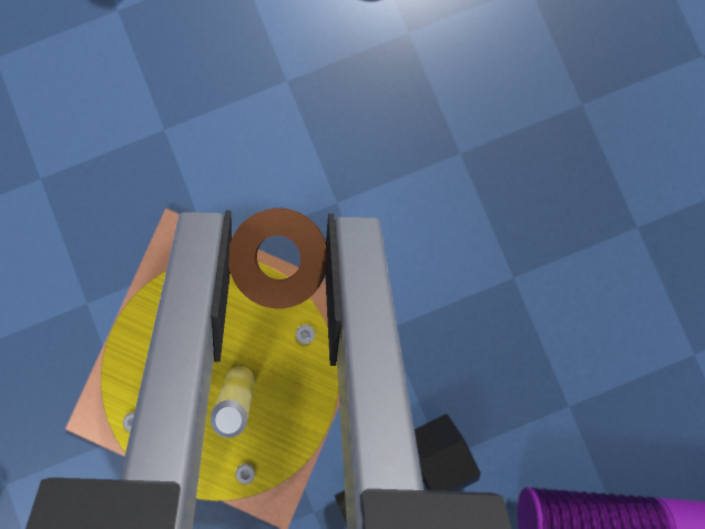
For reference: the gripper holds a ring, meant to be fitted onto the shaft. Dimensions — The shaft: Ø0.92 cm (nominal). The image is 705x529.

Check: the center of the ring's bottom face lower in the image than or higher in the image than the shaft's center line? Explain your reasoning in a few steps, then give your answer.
Leading end at x=279, y=256, shaft at x=228, y=420
Gap along the axis ≈ 11.3 mm
Pushed straight on, it lands at x=279, y=256
Its miss has a component of 163.9 px toward the top of the picture
Scale that way ≈ 4.08 px/mm
Offset = 163.9 / 4.08 = 40.2 mm
=> higher
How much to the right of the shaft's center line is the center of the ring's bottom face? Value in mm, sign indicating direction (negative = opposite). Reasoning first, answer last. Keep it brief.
Leading end at x=279, y=256, shaft at x=228, y=420
Gap along the axis ≈ 11.3 mm
Pushed straight on, it lands at x=279, y=256
Its miss has a component of 50.4 px to the right
Scale that way ≈ 4.02 px/mm
Offset = 50.4 / 4.02 = 12.5 mm
=> 12.5
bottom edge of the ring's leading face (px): x=279, y=305
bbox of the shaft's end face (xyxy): [215, 407, 241, 433]
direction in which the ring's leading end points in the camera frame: [0.12, -0.01, 0.99]
